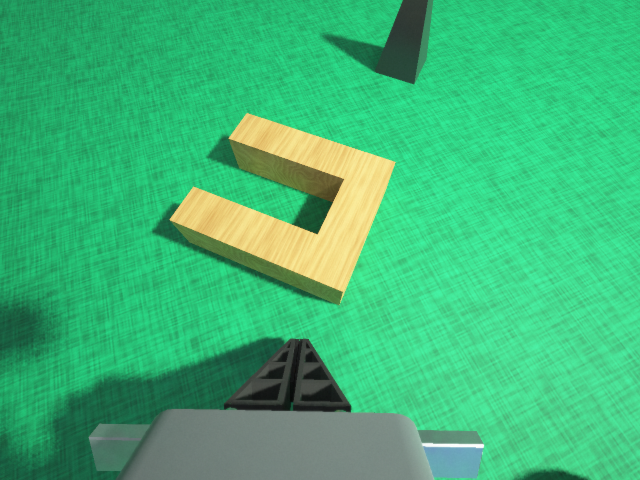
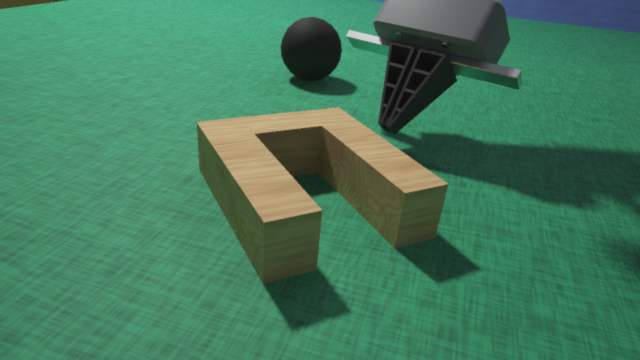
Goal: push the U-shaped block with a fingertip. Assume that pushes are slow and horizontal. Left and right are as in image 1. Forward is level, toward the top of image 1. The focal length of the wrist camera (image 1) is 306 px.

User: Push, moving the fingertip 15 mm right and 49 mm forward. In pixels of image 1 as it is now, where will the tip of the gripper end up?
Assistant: [327, 258]

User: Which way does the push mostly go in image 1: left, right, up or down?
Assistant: up

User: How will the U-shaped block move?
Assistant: It slides, and turns counterclockwise by about 10° (seen from above).
